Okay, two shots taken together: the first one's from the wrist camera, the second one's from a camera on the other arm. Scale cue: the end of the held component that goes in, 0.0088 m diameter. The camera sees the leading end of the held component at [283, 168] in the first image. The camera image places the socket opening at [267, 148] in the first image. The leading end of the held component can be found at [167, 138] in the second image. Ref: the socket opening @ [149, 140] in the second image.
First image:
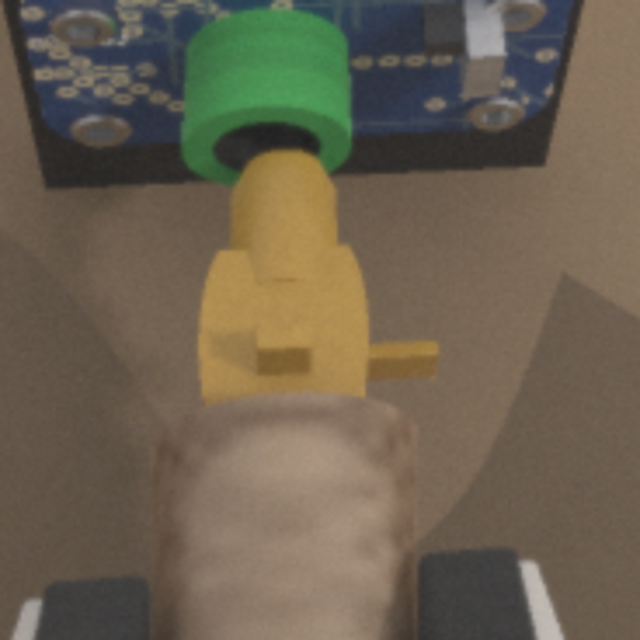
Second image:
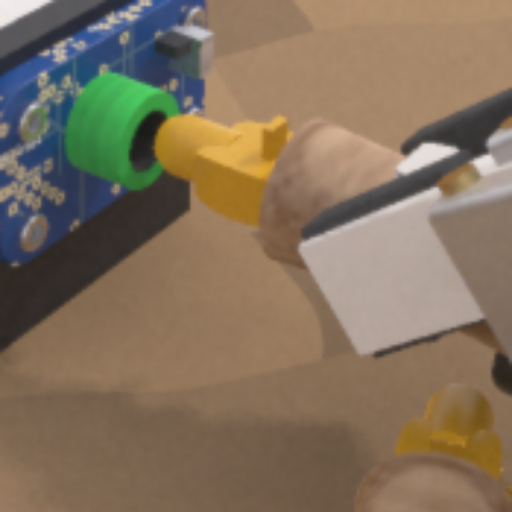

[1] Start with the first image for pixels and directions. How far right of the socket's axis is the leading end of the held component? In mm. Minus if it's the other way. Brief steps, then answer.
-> Leading end at [283, 168], socket at [267, 148]
Gap along the axis ≈ 2.2 mm
Pushed straight in, it lands at [283, 145]
Its miss has a component of 16.1 px right
Scale that way ≈ 11.63 px/mm
Offset = 16.1 / 11.63 = 1.4 mm
=> 1.4
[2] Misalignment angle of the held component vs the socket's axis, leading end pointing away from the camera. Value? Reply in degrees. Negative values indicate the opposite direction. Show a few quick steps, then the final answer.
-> Leading end at [283, 168]
30 mm back along its center line: [285, 559]
If it were straight, that would be at [285, 559]
The difference has a component of 0.0 px towards the camera
At about 4.28 px/mm, that's 0.0 / 4.28 = 0.0 mm
Its tail end leans asin(0.0 / 30) = 0° that way
=> 0
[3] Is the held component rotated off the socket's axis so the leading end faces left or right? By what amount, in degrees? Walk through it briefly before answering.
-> Leading end at [283, 168]
30 mm back along its center line: [285, 559]
If it were straight, that would be at [285, 559]
The difference has a component of 0.0 px right
At about 14.06 px/mm, that's 0.0 / 14.06 = 0.0 mm
Its tail end leans asin(0.0 / 30) = 0° that way
=> 0 deg
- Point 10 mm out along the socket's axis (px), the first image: [266, 261]
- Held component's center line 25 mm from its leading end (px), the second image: [317, 196]
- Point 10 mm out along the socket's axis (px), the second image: [206, 163]
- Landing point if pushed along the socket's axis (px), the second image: [155, 133]
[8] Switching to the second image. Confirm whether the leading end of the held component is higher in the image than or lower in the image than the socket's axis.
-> Higher
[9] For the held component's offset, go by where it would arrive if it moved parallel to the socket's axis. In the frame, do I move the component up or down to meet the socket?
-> down
